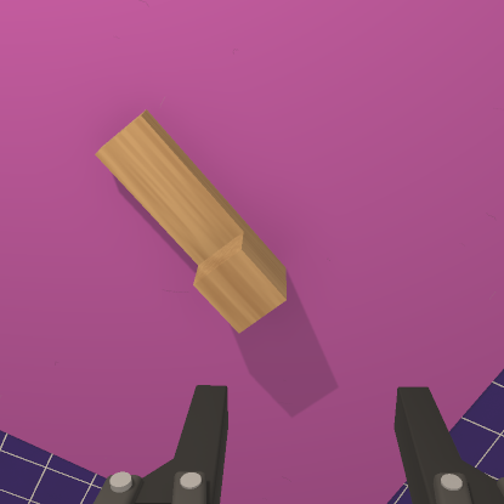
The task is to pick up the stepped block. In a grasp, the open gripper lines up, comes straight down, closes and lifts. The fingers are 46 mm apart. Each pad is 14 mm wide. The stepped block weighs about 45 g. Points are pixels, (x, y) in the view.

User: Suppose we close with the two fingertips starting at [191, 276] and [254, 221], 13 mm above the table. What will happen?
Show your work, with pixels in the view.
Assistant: Way in: clear.
The fingers overlap it by 24 mm from their tips.
Width at the pads: 31 mm
Once gripped, the pads press on it head-on.
Weight: about 45 g
Center of mass: [210, 236], 10 mm horizontally from the middle of where it's gripped
The pads can hold that.
Answer: It's held firmly, and lifts cleanly.
